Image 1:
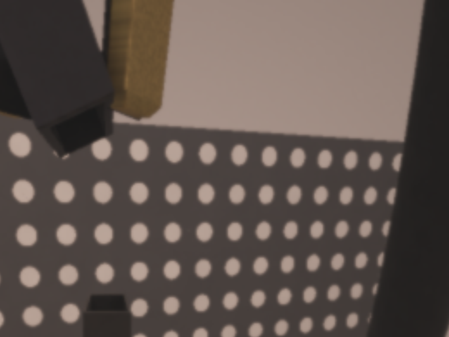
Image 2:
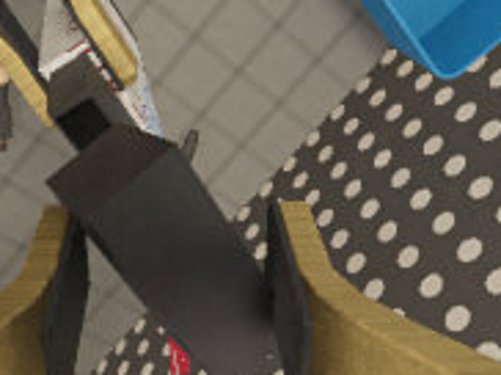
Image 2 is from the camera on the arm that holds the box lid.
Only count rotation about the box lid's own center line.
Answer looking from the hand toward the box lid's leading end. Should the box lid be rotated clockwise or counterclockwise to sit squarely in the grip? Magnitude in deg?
Clockwise, 33 degrees
